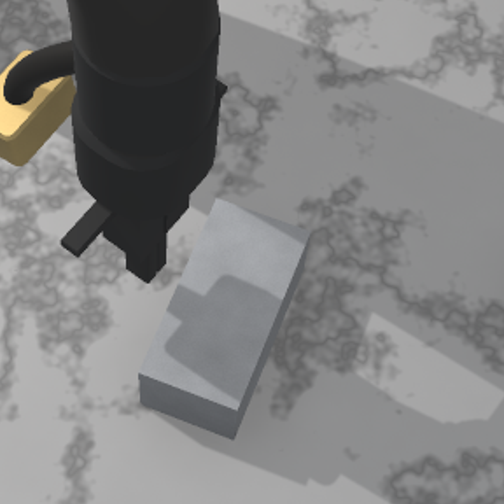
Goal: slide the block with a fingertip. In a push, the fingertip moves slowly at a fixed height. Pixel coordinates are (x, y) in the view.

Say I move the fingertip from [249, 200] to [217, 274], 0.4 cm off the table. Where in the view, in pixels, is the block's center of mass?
[225, 318]

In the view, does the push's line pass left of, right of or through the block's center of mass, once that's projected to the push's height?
Left of it

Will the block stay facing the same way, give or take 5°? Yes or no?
No
